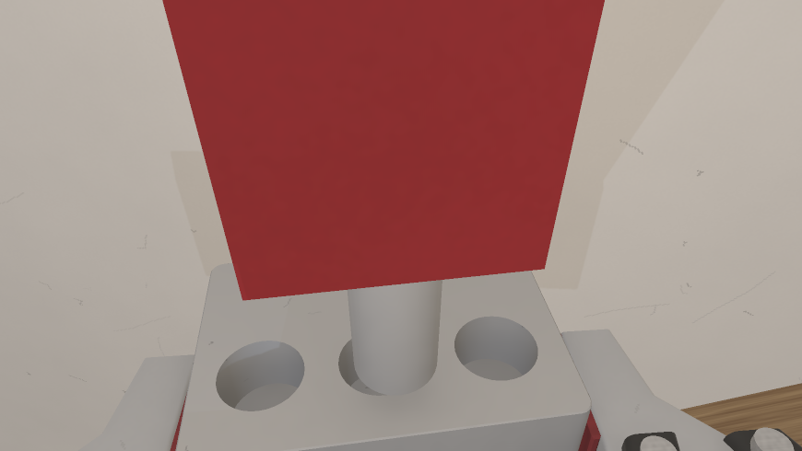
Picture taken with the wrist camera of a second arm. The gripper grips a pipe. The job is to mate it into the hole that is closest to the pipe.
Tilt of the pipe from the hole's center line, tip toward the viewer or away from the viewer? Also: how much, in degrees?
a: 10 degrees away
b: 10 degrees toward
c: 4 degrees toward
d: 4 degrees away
d

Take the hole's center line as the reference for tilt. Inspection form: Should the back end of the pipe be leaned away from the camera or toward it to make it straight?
The back end should be leaned 4° away from the camera.

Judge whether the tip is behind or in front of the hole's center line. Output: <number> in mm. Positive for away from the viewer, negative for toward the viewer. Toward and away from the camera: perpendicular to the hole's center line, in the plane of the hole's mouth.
-4.4

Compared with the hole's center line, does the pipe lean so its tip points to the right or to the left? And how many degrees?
0 degrees

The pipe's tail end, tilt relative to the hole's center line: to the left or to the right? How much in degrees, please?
0 degrees
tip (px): (395, 358)
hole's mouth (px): (381, 359)
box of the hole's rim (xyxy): [338, 328, 423, 395]
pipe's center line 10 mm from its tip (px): (395, 308)
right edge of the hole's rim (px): (423, 357)
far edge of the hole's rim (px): (380, 328)
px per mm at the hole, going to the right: 6.9
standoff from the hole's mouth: 5.4 mm
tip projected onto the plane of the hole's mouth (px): (396, 384)
